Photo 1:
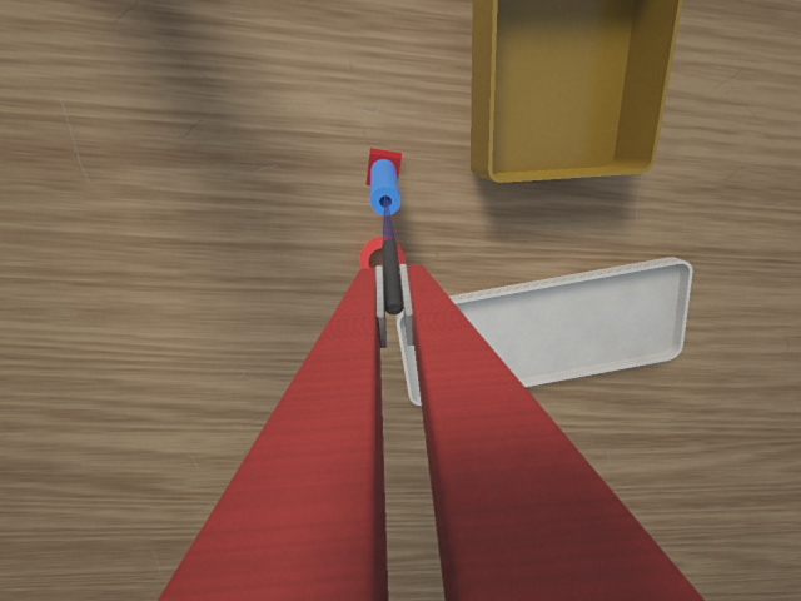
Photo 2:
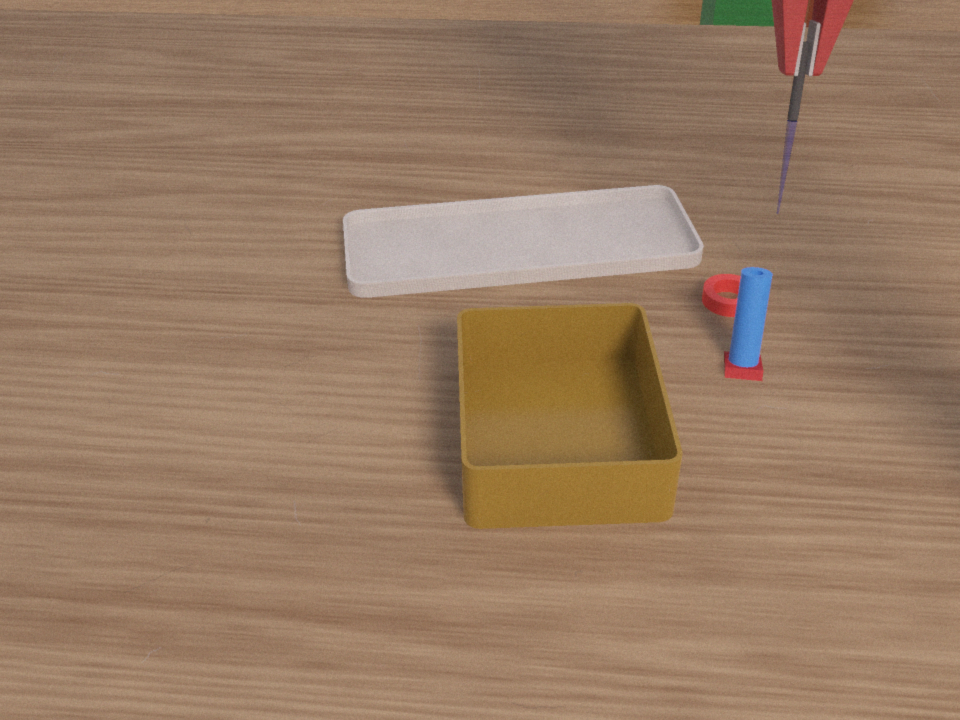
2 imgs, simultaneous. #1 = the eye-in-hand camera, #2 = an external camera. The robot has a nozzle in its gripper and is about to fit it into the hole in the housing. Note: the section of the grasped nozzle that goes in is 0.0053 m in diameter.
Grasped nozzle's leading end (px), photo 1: [385, 196]
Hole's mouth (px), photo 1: [385, 201]
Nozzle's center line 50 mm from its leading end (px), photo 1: [389, 243]
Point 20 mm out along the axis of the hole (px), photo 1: [386, 214]
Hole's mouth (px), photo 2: [756, 272]
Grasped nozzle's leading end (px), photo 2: [777, 213]
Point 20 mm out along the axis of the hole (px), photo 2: [761, 240]
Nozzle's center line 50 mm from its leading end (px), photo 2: [791, 123]
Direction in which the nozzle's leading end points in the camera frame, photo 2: [-0.03, 0.90, 0.44]
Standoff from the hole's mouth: 42.3 mm
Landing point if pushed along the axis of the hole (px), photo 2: [766, 285]
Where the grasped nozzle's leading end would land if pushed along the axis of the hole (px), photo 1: [383, 169]
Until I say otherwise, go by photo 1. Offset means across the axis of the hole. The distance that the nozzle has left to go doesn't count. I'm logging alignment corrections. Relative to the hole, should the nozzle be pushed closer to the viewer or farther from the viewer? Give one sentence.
It should be pushed farther from the viewer.
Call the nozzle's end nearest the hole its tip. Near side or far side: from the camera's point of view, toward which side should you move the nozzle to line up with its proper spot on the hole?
Far side
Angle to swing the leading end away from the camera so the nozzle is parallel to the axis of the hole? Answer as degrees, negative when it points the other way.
0
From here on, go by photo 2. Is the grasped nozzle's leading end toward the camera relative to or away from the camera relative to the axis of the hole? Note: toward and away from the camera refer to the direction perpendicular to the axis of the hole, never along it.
Toward
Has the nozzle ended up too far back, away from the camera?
No
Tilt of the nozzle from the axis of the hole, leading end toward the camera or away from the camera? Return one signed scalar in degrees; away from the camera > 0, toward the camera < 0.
0
